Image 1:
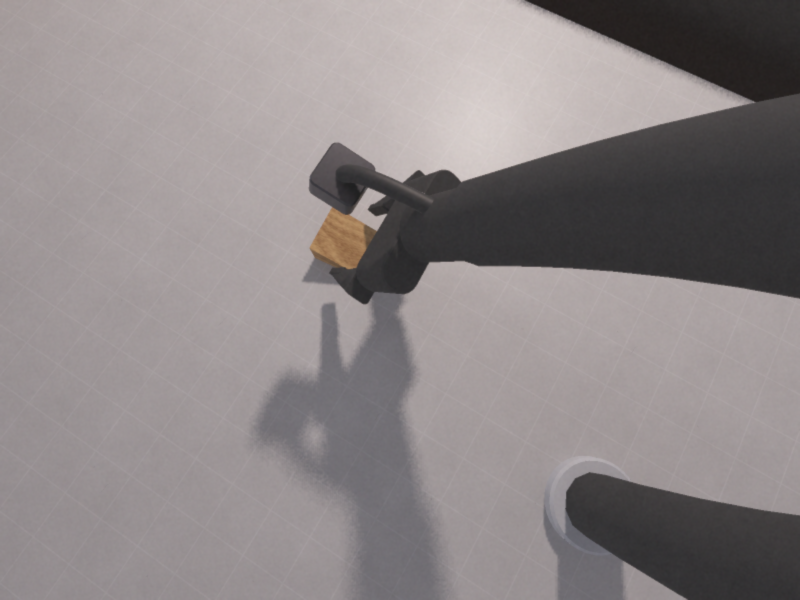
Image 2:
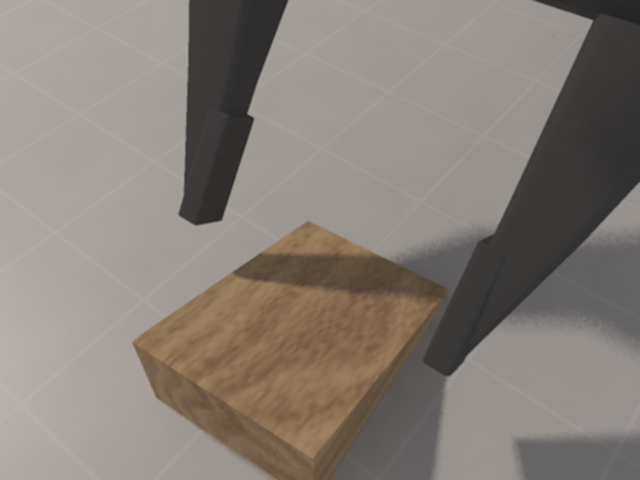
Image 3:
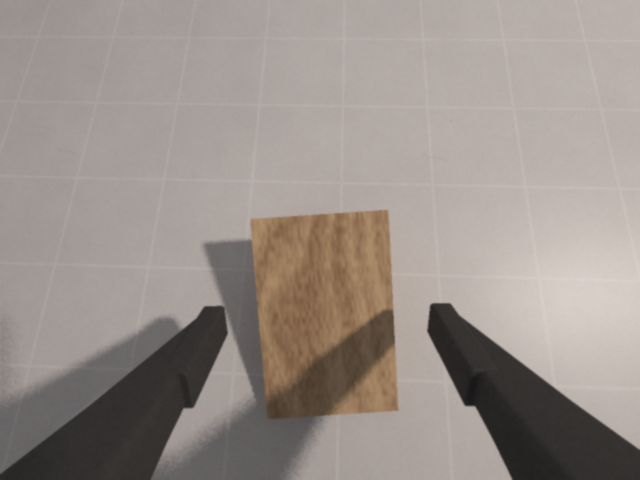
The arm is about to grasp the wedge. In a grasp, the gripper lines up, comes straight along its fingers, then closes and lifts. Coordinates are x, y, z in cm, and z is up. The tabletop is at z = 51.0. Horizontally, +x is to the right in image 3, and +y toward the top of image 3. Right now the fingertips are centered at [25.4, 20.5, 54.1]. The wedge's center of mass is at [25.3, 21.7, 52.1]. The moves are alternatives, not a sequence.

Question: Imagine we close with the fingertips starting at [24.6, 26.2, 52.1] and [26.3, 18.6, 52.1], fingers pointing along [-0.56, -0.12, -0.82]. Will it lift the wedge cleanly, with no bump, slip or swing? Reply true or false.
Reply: false

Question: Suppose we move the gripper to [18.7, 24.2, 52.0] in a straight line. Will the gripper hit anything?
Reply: Yes.

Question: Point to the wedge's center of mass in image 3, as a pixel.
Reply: [324, 291]

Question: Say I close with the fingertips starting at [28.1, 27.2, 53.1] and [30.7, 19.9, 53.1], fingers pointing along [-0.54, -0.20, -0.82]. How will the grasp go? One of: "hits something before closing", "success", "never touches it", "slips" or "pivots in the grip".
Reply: never touches it

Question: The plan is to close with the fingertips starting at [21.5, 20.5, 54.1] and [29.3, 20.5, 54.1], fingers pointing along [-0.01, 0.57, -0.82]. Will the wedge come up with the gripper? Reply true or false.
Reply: false

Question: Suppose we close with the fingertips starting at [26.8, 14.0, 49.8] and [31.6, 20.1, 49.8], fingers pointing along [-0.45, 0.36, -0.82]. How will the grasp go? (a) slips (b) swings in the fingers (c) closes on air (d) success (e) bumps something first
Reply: e
